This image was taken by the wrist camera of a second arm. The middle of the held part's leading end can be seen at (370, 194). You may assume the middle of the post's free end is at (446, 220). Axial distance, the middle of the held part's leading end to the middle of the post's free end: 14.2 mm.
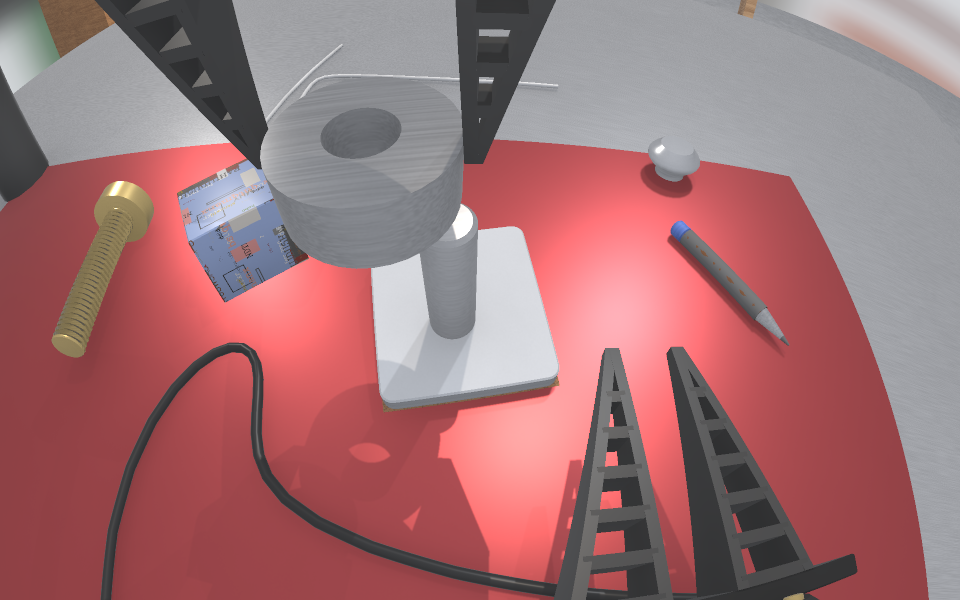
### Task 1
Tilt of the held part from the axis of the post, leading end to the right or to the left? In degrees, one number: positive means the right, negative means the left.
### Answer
-2.2

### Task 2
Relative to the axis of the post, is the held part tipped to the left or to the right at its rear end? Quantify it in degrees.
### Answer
2.2° right

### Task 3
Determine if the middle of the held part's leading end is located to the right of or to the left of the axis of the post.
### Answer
Left

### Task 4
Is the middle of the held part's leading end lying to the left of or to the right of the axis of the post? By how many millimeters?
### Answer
19.6 mm left

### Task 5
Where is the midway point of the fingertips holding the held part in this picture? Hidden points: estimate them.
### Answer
(364, 158)

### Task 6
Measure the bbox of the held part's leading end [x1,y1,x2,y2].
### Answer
[283, 136, 461, 269]

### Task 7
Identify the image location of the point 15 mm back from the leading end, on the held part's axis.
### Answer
(363, 151)

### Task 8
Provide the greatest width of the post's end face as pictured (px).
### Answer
52

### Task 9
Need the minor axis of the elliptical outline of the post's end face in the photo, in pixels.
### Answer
40

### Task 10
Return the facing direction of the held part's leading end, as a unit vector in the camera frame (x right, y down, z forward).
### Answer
[-0.06, 0.51, 0.86]

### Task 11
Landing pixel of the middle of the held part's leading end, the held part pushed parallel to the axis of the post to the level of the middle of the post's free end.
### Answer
(378, 228)
